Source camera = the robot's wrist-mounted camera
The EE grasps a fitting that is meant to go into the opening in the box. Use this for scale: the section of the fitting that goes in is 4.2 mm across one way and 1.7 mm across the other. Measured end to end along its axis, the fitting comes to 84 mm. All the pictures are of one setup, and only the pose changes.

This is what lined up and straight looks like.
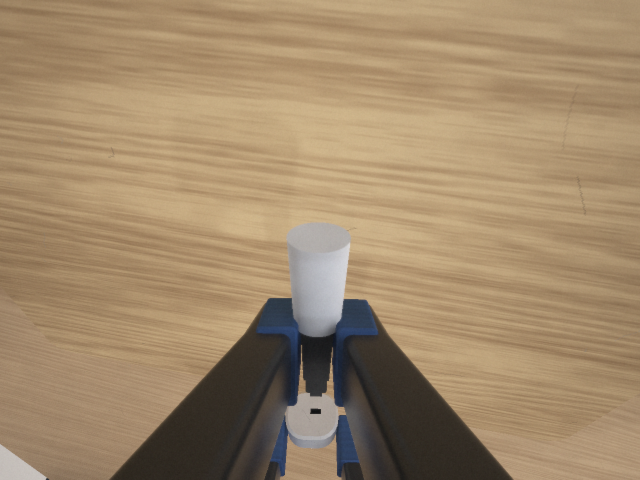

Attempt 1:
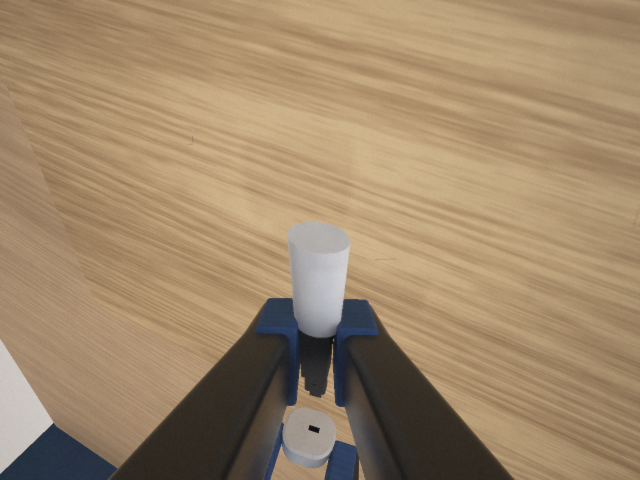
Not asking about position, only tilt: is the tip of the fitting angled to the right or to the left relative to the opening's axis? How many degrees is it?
4° right

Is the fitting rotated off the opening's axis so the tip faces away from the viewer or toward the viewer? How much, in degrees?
4° away

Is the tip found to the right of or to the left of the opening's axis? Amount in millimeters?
2.3 mm left

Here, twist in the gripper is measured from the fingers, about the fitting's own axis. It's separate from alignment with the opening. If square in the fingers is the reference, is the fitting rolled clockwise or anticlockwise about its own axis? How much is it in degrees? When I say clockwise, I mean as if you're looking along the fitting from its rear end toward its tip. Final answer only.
14° clockwise

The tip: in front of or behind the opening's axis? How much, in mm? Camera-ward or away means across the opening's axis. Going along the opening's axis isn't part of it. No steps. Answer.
3.9 mm behind
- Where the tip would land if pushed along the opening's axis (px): (310, 417)
